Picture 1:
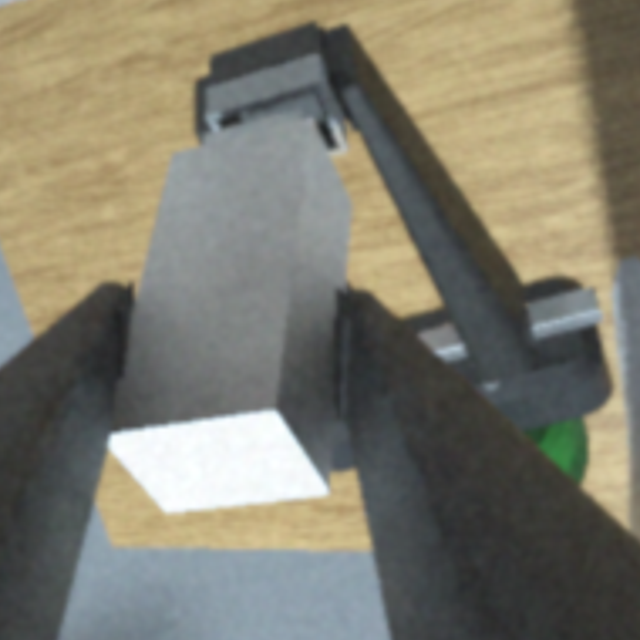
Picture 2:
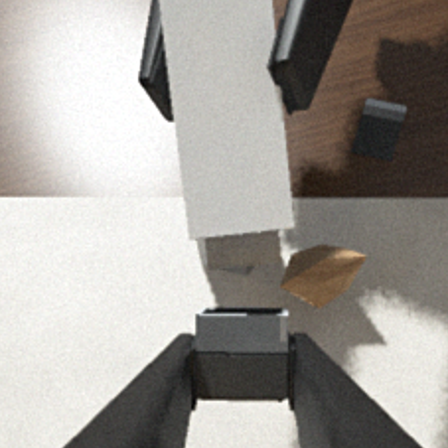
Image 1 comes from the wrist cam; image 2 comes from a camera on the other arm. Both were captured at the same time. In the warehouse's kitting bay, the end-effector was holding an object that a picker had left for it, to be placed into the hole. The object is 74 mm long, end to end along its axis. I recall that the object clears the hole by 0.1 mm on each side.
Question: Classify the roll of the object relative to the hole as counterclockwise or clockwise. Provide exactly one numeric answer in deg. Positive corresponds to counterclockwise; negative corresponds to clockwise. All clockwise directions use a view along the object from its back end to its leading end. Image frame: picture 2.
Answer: 2

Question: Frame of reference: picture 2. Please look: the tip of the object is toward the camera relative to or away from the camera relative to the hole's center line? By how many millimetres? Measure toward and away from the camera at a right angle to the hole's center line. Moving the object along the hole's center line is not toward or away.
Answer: Away, 7 mm

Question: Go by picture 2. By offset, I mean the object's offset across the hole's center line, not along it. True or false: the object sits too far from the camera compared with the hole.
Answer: True

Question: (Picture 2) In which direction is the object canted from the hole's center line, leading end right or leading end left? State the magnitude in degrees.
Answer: Right, 7°

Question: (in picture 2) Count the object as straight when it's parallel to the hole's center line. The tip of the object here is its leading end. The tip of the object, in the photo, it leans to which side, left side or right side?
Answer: right

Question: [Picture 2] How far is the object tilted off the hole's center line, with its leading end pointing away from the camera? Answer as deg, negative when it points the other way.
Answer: 0

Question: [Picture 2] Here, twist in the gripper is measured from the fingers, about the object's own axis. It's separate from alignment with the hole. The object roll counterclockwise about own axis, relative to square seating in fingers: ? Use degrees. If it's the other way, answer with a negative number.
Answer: 25
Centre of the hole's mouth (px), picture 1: (278, 134)
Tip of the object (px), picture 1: (268, 147)
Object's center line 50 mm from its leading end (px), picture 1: (236, 344)
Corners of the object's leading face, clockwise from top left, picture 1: (209, 132), (301, 108), (327, 162), (237, 184)
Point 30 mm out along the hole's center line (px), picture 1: (279, 231)
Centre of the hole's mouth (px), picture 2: (243, 310)
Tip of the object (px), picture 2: (245, 265)
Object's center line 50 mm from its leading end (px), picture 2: (225, 83)
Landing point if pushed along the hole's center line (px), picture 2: (245, 308)
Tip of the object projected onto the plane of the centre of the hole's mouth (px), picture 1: (268, 110)
